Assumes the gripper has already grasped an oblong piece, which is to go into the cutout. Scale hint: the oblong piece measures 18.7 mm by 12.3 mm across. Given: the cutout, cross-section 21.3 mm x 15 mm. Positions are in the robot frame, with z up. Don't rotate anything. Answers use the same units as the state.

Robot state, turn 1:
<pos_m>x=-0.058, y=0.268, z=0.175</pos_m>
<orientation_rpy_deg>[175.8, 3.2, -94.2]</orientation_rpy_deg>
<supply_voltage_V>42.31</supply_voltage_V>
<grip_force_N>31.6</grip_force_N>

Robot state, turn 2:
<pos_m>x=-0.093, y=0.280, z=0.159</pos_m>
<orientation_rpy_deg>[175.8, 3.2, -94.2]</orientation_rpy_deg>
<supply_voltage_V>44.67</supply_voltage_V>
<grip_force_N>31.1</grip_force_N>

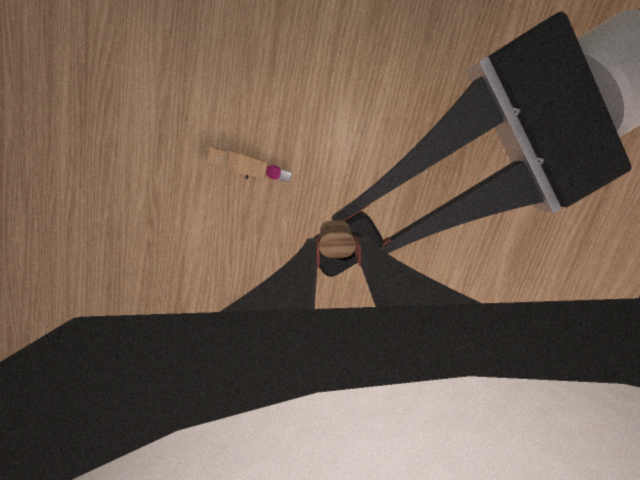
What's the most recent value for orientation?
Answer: [175.8, 3.2, -94.2]
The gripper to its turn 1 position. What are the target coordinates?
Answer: x=-0.058, y=0.268, z=0.175
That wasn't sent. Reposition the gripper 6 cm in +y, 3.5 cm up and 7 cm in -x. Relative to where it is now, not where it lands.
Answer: x=-0.070, y=0.060, z=0.035
